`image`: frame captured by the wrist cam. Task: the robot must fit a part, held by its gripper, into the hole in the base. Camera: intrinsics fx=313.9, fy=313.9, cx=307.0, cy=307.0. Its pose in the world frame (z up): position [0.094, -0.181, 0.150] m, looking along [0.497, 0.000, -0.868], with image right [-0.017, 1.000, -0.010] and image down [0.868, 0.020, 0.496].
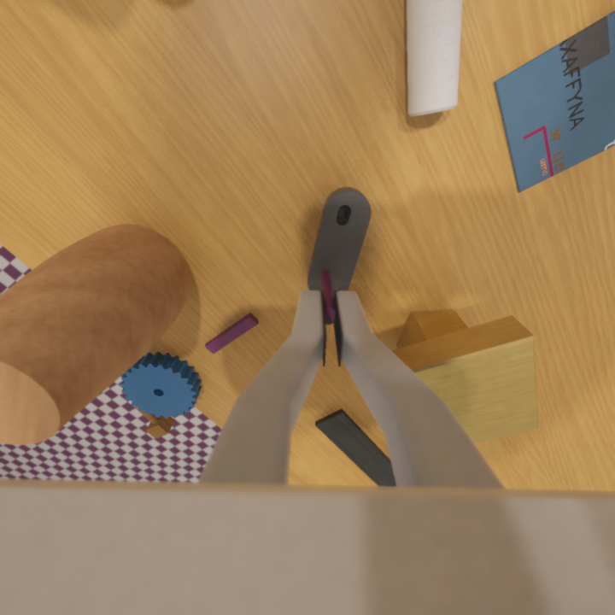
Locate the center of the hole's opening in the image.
(343, 215)
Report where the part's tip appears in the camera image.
(325, 277)
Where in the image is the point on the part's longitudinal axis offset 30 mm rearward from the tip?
(328, 310)
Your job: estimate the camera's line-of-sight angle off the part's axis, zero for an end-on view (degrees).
25 degrees
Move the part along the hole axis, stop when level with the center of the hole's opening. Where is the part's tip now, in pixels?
(325, 276)
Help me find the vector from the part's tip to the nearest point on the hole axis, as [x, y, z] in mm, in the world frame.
[-29.4, 6.5, 0.0]
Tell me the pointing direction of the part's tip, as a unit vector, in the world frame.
[-0.02, 0.00, -1.00]
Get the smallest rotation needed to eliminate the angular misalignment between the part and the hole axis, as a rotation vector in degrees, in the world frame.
[0, -1, 0]
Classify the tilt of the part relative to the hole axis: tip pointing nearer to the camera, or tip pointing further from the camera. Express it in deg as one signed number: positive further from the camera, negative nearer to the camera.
-1
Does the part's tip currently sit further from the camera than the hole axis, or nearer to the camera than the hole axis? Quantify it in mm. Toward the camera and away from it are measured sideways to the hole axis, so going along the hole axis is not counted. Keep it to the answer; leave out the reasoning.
Further, 26.9 mm
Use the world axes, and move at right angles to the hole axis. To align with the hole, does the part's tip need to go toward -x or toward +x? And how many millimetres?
-x, 29.4 mm
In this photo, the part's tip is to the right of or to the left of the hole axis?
Left
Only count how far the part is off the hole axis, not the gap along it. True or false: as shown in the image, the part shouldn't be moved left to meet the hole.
True
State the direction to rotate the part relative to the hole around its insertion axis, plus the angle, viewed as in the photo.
clockwise, 11°
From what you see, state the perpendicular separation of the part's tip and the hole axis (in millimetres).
30.1 mm
